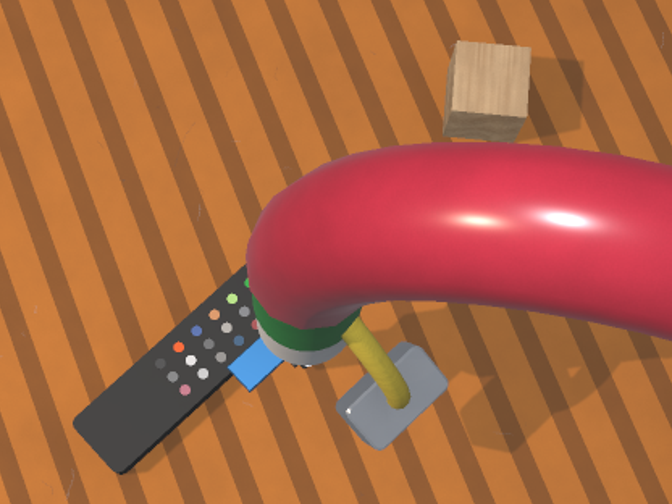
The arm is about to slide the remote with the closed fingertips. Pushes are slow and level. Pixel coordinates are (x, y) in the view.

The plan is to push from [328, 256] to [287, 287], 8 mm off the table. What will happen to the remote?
It slides along with almost no turn.
